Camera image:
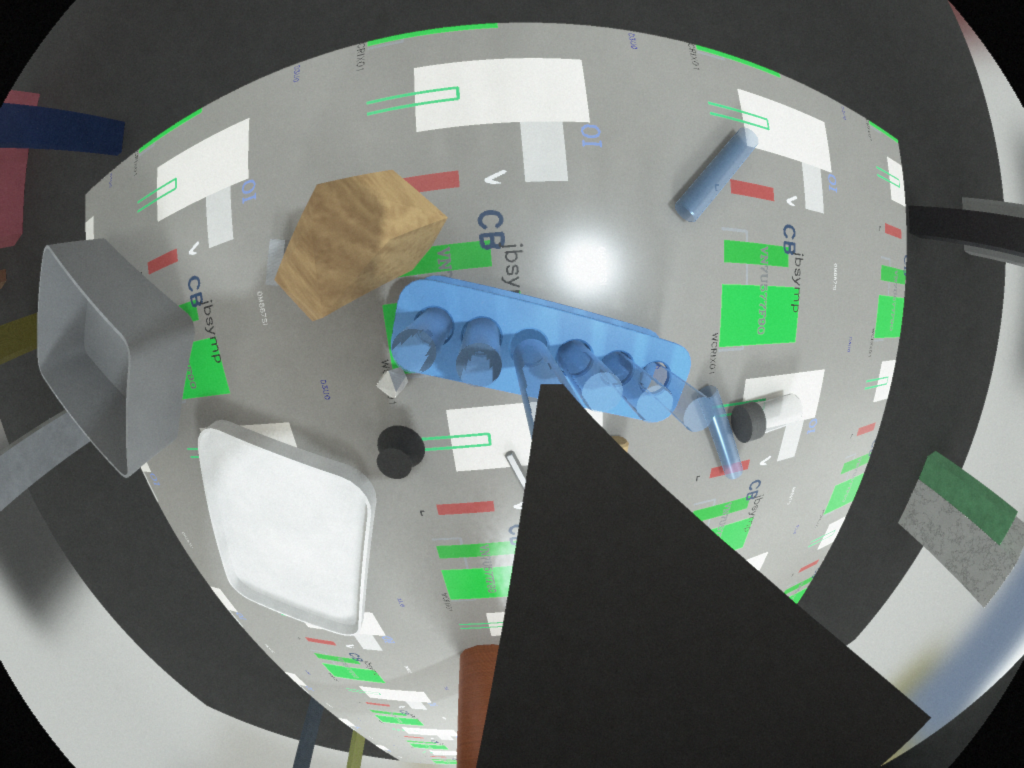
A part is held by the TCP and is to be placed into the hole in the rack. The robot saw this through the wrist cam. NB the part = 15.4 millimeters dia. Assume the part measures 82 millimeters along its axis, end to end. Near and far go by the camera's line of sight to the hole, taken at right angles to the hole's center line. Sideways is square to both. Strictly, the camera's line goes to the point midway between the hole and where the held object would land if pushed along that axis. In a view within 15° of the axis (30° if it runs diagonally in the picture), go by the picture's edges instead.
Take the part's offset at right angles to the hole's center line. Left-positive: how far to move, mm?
-0.8 mm

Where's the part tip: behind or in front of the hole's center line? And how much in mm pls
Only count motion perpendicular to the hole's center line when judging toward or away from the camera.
0.1 mm behind
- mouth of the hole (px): (529, 347)
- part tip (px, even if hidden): (530, 356)
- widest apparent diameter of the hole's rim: 38 px
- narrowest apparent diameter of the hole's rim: 36 px
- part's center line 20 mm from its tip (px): (536, 370)
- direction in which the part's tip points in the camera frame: [-0.06, -0.33, 0.94]
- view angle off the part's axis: 16°
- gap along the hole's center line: 12.9 mm
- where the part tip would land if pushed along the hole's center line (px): (527, 348)
